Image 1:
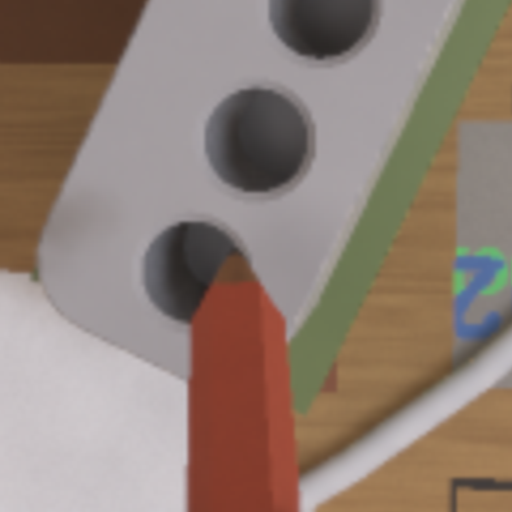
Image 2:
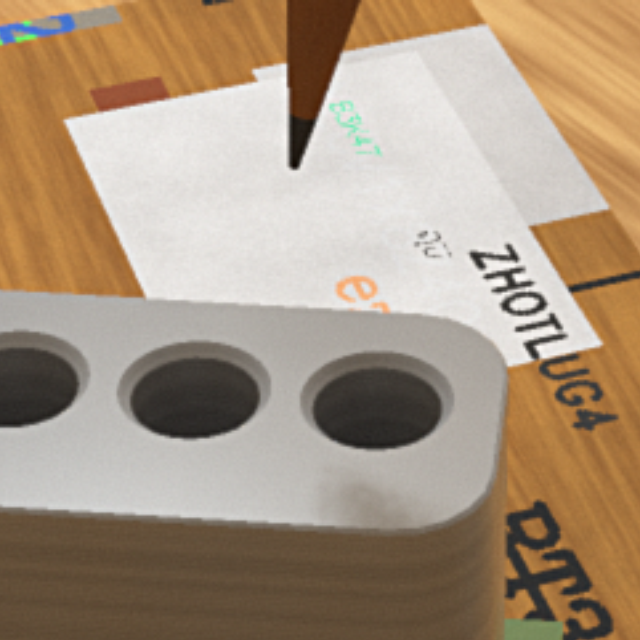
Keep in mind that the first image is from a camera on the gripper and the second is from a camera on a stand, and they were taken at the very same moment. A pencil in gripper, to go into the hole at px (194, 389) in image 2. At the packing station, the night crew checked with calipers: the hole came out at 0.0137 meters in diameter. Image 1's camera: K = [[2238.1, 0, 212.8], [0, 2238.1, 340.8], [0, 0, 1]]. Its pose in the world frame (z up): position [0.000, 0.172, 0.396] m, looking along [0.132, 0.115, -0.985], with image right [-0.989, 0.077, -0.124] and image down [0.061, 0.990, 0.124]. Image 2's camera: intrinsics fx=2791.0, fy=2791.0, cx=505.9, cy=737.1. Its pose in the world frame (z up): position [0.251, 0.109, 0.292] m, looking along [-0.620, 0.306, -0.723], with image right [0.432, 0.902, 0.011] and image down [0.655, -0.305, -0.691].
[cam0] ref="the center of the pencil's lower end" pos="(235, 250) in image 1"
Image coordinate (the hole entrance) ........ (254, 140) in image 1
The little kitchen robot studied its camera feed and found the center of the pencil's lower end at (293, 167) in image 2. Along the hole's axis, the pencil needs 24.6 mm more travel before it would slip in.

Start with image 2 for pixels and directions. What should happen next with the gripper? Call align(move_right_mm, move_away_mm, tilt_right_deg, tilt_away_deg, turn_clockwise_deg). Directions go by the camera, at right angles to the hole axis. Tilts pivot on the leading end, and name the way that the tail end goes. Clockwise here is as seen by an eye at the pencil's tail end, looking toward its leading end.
align(-11.7, -3.5, -12, -11, 0)
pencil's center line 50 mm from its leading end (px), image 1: (240, 418)
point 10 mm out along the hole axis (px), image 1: (246, 143)
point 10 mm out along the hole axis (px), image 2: (187, 312)
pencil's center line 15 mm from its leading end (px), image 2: (318, 24)
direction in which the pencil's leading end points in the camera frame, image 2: [-0.20, 0.81, 0.55]
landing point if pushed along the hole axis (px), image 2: (304, 361)
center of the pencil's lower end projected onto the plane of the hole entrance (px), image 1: (257, 234)
